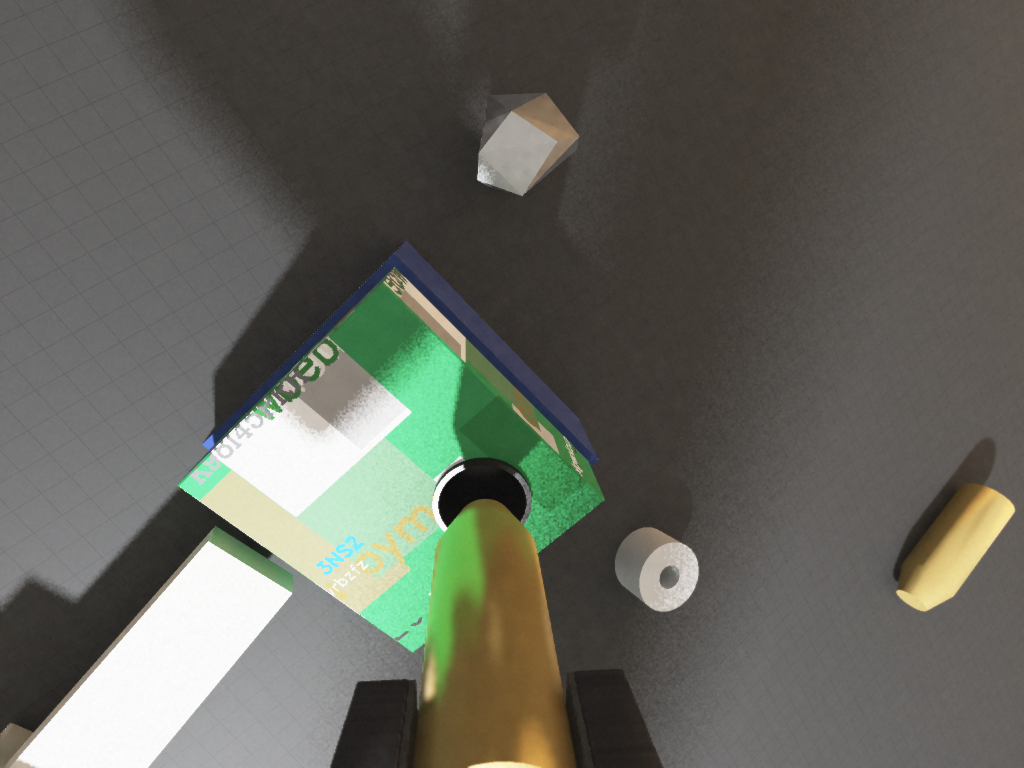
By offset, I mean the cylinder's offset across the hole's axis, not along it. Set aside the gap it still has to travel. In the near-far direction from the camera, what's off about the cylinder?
It's too near the camera.
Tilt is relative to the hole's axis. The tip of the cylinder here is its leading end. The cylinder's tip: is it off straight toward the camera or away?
Away, by 1.8°.
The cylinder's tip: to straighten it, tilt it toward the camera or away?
Toward, by 1.8°.
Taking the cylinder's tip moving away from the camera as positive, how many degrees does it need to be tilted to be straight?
-1.8°
